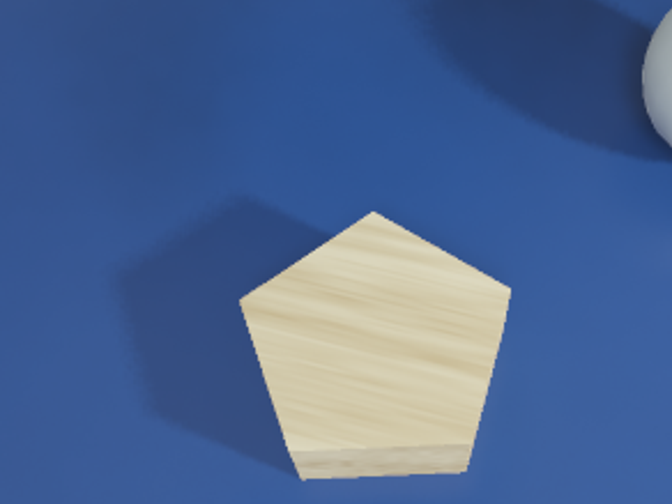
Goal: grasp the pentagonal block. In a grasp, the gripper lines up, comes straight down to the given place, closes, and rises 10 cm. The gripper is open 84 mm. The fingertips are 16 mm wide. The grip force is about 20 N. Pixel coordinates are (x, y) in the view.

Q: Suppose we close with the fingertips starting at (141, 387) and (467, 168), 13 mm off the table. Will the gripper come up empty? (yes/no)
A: no
